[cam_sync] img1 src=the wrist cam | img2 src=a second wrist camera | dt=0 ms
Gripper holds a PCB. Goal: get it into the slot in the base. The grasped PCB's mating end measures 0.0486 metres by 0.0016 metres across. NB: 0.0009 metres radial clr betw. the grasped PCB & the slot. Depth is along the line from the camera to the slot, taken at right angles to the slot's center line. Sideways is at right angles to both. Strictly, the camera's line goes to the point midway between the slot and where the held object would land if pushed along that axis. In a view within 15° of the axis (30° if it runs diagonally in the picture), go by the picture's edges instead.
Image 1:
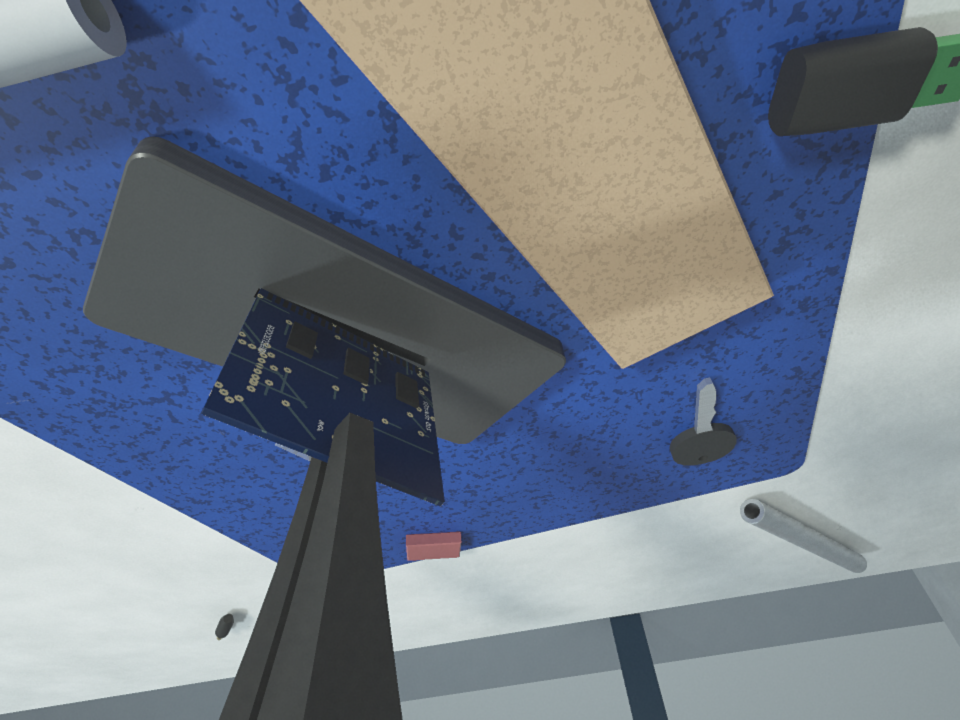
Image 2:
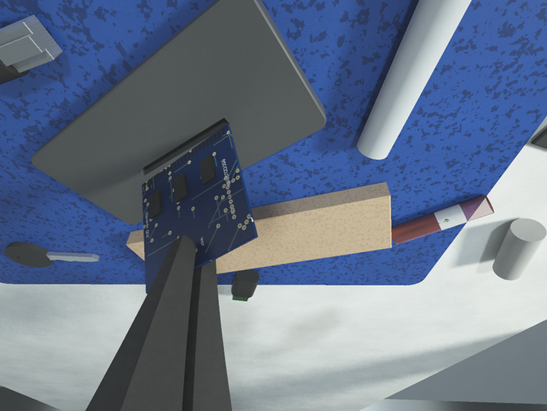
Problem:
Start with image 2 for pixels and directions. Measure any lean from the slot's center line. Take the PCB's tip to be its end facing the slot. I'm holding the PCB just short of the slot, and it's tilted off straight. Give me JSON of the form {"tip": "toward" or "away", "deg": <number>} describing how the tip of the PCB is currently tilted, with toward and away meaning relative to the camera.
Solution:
{"tip": "toward", "deg": 2}
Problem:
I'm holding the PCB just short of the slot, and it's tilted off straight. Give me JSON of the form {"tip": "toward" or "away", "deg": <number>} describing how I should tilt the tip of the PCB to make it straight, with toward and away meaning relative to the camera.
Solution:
{"tip": "away", "deg": 2}
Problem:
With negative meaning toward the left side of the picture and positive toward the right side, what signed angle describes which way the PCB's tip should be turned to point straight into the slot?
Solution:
+17°
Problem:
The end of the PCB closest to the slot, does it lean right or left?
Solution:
It leans left.
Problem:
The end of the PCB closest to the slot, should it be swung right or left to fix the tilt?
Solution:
It should be swung right.
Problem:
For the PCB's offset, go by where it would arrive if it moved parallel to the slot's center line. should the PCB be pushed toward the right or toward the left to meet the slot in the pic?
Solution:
toward the left
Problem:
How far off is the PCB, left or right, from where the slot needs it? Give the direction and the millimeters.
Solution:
2.0 mm right
